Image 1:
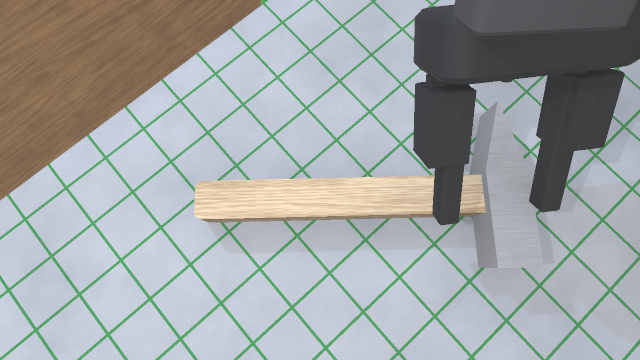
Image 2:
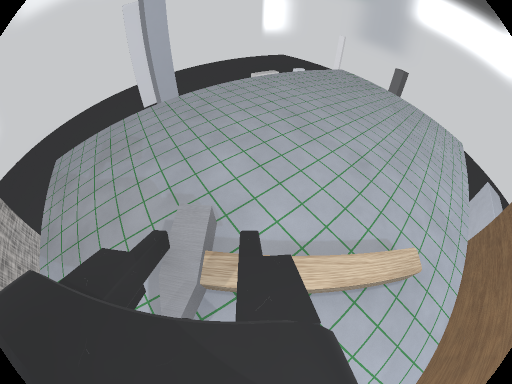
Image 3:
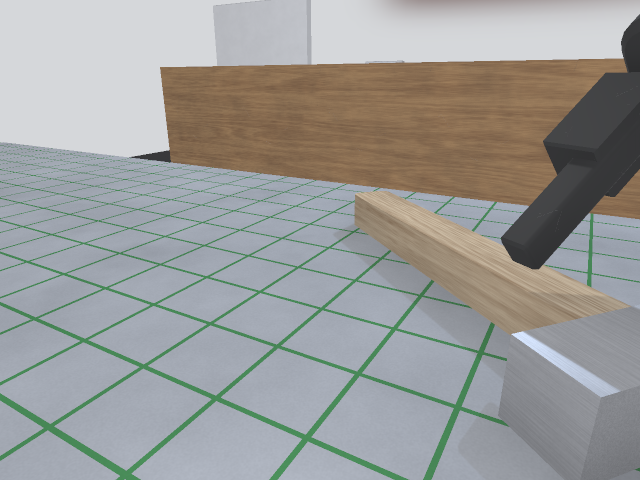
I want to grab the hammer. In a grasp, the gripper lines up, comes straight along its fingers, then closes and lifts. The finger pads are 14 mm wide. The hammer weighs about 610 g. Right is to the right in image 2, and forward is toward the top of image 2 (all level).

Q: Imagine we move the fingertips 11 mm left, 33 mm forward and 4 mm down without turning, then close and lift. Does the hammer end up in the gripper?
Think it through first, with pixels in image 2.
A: Open fingertips: (169, 204) and (228, 203)
Their height above the table: 32 mm
Way in: clear.
The fingers overlap it by 3 mm from their tips.
They meet a corner or a slope.
That's too steep for friction to hold.
Answer: No
